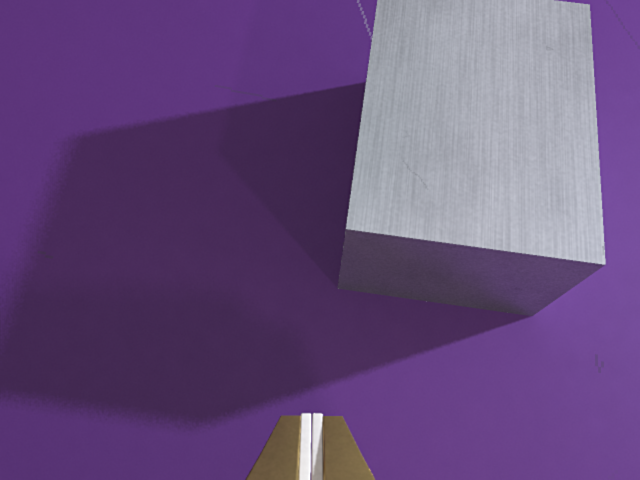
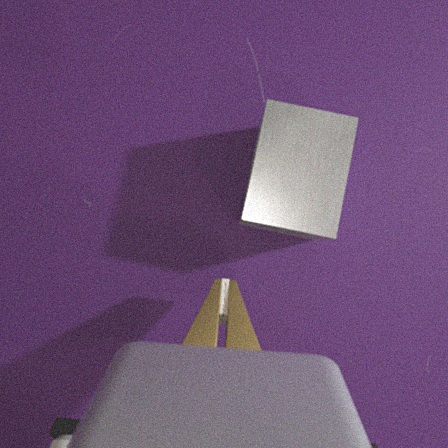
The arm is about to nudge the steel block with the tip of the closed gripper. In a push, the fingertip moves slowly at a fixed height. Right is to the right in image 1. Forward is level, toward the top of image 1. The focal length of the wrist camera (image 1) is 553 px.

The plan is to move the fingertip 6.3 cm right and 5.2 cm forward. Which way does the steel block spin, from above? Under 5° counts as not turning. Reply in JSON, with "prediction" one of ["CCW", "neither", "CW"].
{"prediction": "CCW"}

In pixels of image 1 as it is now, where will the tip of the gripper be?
(576, 204)
